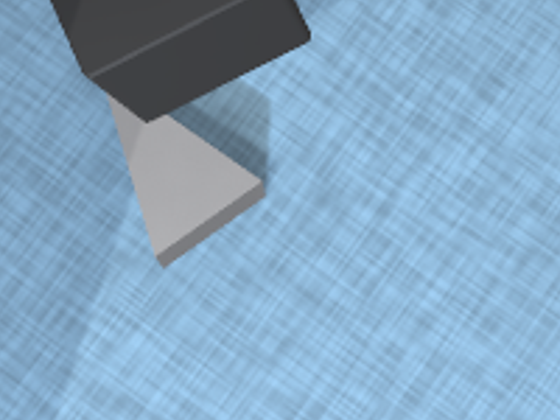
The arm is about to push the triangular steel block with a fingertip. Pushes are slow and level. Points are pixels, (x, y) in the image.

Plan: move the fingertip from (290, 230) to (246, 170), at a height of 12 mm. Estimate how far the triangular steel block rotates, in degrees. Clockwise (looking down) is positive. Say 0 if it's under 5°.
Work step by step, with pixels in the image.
In the image, it goes mostly up.
The center of mass is at (175, 175).
The push's line passes right of the center of mass.
Pushing up, right of the center of mass, turns it counterclockwise.
Answer: -19
